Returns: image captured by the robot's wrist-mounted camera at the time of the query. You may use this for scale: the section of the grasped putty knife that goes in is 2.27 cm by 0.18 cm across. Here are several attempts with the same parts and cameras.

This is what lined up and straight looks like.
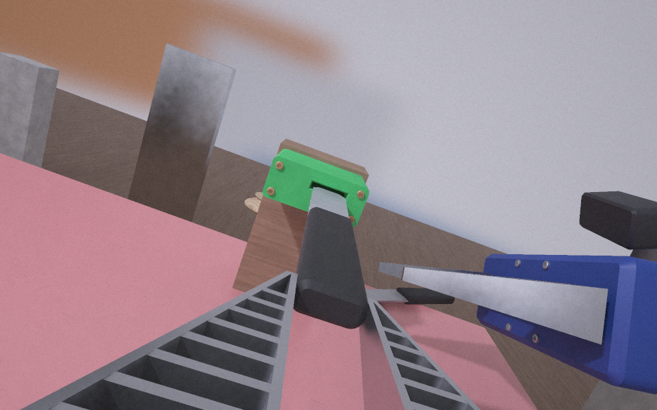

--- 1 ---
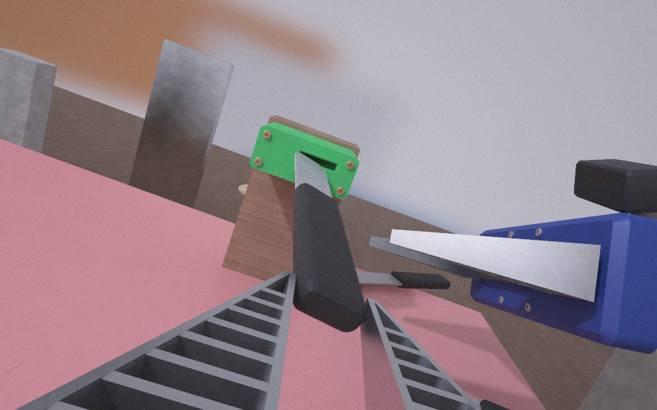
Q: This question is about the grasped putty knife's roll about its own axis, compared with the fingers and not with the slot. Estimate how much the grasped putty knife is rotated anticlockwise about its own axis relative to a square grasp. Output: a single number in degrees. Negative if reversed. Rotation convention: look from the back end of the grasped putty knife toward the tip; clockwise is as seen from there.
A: -14.2
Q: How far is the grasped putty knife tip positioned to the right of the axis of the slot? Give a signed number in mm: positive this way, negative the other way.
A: -5.5
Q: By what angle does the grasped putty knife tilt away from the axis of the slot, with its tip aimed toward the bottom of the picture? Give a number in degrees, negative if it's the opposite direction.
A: -8.6
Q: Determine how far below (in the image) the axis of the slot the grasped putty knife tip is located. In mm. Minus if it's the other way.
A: -2.0
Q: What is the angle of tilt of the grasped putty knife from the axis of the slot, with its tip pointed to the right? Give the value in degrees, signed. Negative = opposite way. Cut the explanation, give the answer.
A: -4.8
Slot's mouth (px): (317, 161)
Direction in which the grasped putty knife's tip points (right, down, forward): [-0.08, -0.39, 0.92]
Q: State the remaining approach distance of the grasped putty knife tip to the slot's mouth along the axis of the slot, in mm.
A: Hard to tell when looking along the axis: about 0 to 23 mm. A side view would help.

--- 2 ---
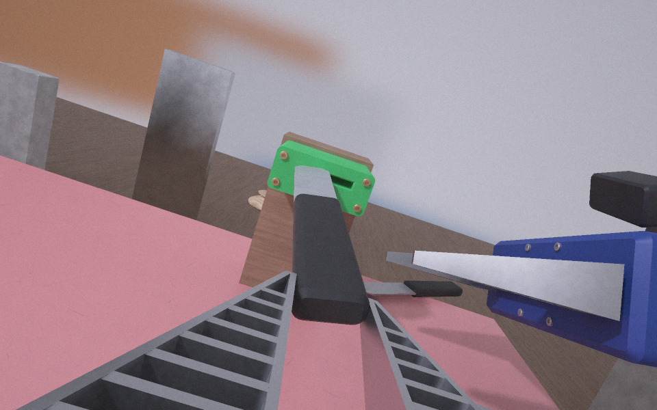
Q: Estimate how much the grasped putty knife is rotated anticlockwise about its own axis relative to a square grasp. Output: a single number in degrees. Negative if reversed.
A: 10.3
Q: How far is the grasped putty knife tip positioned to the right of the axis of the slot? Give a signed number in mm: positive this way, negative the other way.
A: -15.6
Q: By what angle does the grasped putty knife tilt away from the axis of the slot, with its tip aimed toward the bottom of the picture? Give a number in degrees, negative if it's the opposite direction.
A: -6.7
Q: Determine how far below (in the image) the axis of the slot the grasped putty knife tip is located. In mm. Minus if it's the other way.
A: -9.1
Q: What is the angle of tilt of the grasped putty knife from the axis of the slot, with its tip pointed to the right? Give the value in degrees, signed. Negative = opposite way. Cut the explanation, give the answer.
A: -4.3
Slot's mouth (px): (334, 180)
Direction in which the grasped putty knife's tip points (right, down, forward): [-0.08, -0.35, 0.93]
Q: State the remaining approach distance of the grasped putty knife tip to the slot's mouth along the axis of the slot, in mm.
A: Hard to tell when looking along the axis: about 0 to 23 mm. A side view would help.

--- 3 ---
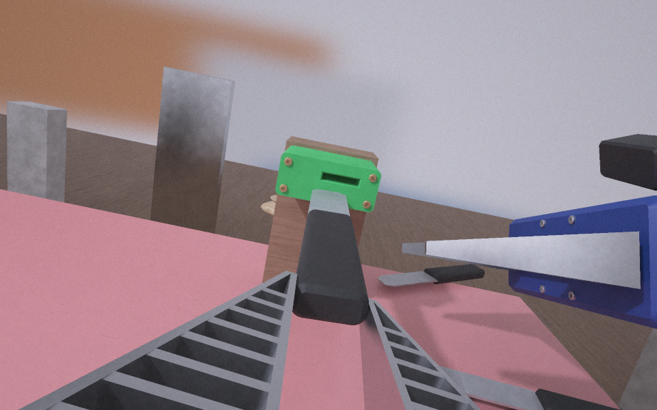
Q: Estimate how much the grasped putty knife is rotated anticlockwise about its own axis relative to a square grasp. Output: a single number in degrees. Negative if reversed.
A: 10.4
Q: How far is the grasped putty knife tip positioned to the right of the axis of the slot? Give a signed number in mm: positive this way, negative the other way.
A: -8.1
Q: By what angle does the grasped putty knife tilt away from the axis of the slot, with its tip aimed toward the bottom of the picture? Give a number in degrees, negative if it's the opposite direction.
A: 0.3
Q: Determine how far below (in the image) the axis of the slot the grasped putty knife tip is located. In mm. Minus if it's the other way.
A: 7.8
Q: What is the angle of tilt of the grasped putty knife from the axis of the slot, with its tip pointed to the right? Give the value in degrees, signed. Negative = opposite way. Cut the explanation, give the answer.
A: -0.4
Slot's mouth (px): (340, 179)
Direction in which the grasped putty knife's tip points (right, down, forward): [0.00, -0.24, 0.97]
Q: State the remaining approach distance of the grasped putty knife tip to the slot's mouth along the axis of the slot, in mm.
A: Hard to tell when looking along the axis: about 0 to 24 mm. A side view would help.

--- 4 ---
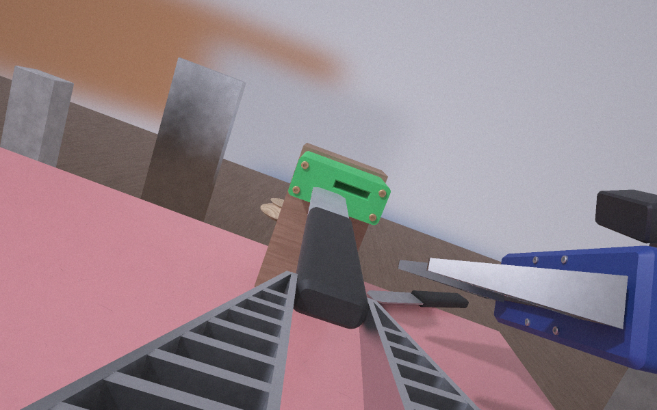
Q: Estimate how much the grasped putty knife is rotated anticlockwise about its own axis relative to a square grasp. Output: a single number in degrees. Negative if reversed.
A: 0.0
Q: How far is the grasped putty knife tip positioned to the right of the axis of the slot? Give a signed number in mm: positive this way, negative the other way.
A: -16.3
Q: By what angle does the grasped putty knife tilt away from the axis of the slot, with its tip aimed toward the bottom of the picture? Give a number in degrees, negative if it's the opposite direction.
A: -1.9
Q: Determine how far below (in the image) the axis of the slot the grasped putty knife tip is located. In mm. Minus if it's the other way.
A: -1.3
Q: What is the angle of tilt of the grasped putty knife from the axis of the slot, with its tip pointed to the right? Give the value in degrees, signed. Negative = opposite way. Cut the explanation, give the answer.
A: -0.8
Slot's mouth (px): (351, 190)
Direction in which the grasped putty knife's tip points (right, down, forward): [0.00, -0.24, 0.97]
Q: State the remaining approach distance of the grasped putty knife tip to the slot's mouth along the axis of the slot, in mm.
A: Hard to tell when looking along the axis: about 6 to 35 mm. A side view would help.

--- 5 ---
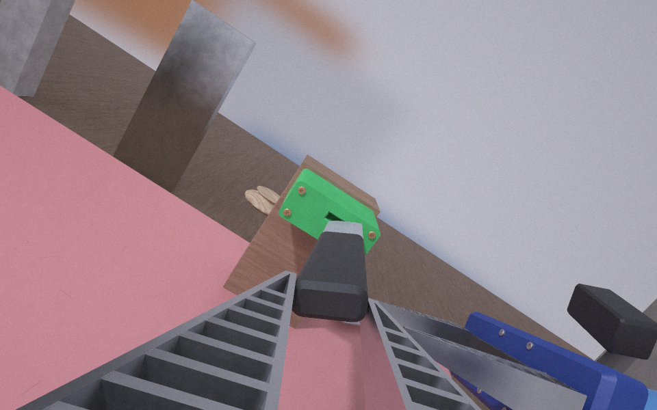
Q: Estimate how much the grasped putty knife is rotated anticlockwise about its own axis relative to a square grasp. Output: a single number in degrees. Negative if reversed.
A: 15.4
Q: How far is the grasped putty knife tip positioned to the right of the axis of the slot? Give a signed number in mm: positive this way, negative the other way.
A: 2.2
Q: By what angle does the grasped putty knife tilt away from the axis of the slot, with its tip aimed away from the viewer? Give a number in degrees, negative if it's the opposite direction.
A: 9.9
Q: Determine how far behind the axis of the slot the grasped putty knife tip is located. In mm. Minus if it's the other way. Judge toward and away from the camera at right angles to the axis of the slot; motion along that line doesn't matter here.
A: -3.1
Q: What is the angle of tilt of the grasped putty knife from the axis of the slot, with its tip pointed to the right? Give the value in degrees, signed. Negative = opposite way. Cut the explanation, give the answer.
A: 2.6
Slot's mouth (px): (342, 225)
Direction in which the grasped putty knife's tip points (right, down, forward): [0.07, -0.10, 0.99]
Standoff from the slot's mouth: 2.6 mm

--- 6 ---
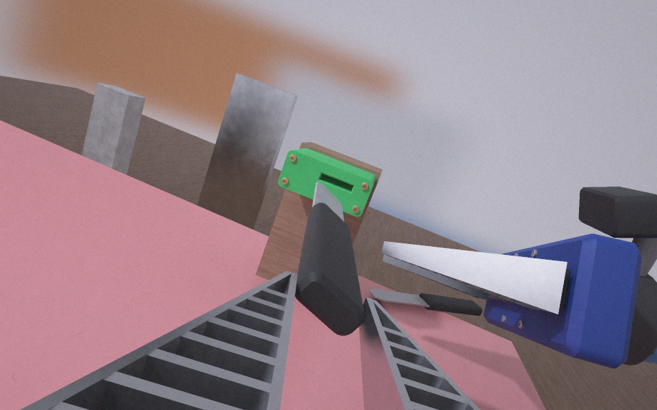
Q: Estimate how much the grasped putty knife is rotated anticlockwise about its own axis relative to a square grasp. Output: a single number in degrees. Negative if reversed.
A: -24.7
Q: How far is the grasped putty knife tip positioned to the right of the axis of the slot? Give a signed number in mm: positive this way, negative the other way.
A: -1.0
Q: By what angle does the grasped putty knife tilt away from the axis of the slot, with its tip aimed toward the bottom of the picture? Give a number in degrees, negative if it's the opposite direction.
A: -3.9
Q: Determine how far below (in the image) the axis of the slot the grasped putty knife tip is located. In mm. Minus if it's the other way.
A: 2.5
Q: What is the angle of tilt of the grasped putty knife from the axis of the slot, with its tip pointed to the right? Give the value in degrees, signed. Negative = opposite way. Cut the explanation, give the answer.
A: -9.1
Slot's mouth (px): (336, 182)
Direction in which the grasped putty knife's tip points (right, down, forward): [0.00, -0.24, 0.97]
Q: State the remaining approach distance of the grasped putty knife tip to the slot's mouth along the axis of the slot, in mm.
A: Hard to tell when looking along the axis: about 23 to 54 mm. A side view would help.

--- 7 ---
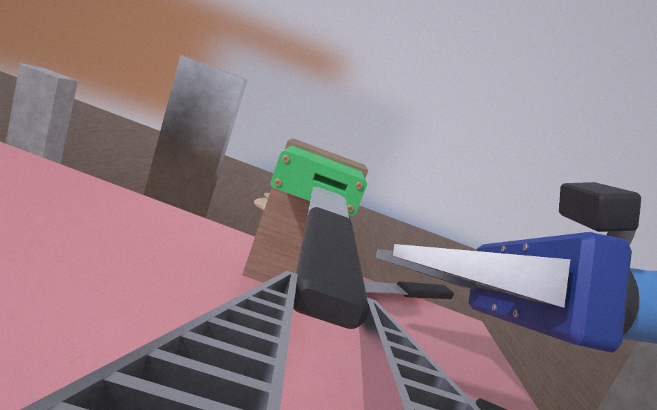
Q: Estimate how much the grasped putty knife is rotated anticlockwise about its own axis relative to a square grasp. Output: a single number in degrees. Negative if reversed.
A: 0.0
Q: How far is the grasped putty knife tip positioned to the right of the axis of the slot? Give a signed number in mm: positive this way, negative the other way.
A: -0.5
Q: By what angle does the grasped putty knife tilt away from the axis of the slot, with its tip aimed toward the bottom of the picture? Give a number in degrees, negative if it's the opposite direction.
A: -1.5
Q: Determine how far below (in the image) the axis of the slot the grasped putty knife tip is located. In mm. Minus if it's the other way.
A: 1.2
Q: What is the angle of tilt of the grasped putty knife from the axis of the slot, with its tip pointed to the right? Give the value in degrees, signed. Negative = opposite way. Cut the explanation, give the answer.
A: -1.4
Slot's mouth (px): (330, 182)
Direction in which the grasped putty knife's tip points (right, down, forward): [0.00, -0.24, 0.97]
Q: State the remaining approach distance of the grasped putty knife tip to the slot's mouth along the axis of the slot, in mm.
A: Hard to tell when looking along the axis: about 23 to 54 mm. A side view would help.
